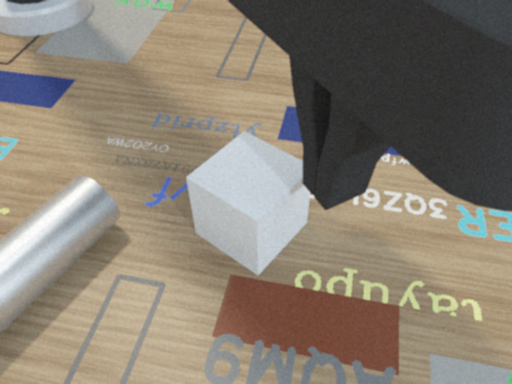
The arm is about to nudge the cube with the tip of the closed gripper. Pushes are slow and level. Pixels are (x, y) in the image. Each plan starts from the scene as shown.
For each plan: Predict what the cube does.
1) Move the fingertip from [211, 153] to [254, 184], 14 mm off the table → It slides, and turns clockwise by about 30° (seen from above).
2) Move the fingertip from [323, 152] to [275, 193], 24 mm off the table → It slides, and turns clockwise by about 25° (seen from above).
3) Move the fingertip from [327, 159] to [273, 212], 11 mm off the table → It slides, and turns clockwise by about 25° (seen from above).
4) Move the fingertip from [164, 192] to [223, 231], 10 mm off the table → It slides, and turns counterclockwise by about 45° (seen from above).
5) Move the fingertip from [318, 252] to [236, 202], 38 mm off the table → It slides, and turns clockwise by about 35° (seen from above).
